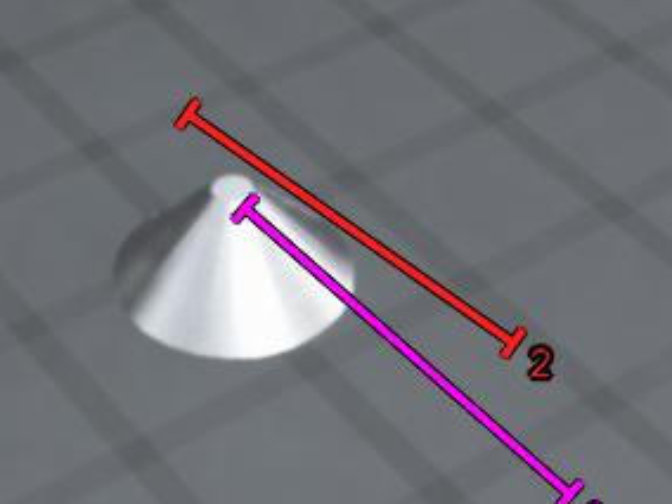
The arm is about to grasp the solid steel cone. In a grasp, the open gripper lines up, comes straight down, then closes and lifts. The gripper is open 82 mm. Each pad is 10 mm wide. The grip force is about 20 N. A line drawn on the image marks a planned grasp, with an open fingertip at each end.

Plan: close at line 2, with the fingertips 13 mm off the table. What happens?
A finger catches its edge, and pushes it aside.
